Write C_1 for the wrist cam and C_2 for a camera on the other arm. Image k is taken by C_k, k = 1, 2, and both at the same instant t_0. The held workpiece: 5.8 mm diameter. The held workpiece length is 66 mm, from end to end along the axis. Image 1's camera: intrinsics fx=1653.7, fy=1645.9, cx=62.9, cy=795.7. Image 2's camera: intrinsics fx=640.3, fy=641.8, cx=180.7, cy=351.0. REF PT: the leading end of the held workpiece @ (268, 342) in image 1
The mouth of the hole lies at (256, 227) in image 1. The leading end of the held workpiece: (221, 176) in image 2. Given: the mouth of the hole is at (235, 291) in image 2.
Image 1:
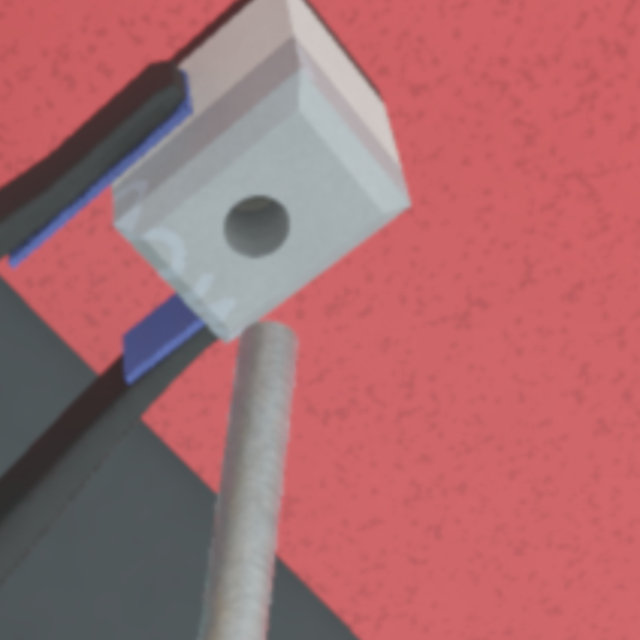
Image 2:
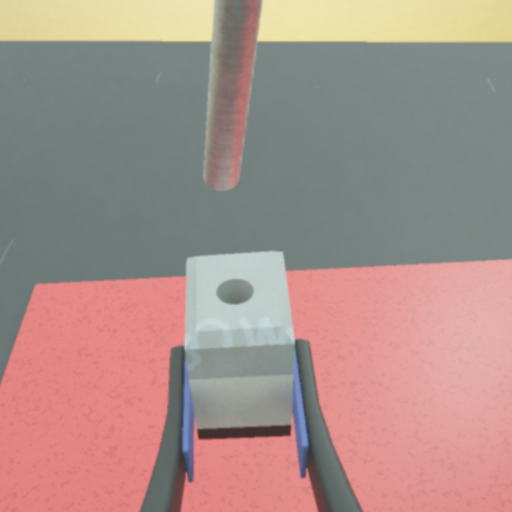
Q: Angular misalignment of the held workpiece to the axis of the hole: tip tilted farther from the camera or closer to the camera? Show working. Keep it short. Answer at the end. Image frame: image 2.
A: If it were straight, the held workpiece would be seen about 57° from end-on
It's seen about 41° from end-on
Its rear end leans 57 - 41 = 16° closer to the camera, so its tip points farther from the camera
Answer: farther

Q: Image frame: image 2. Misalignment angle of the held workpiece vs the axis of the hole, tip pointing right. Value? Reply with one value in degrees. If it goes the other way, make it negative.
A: -6
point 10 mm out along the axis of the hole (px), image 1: (263, 273)
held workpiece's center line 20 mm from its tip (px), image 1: (248, 506)
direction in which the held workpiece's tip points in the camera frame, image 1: [0.15, -0.88, 0.45]
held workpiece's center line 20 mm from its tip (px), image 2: (231, 75)
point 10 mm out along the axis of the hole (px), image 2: (232, 250)
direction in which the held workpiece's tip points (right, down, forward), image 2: [-0.01, 0.42, 0.91]
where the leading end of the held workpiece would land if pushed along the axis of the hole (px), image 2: (228, 290)
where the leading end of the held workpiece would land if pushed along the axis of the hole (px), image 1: (251, 217)
